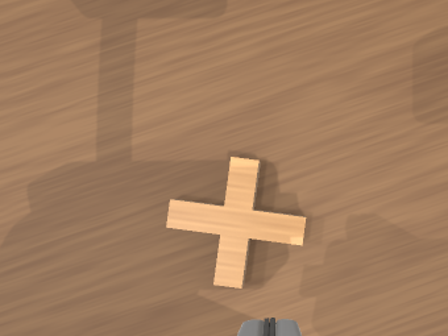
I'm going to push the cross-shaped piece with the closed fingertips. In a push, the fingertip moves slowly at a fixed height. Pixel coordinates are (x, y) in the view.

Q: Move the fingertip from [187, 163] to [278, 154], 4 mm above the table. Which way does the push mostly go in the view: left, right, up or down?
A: right

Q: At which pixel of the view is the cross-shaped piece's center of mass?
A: [237, 221]

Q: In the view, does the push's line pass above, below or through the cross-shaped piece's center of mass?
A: Above it

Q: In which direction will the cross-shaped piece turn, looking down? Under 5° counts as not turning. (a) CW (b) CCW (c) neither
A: a
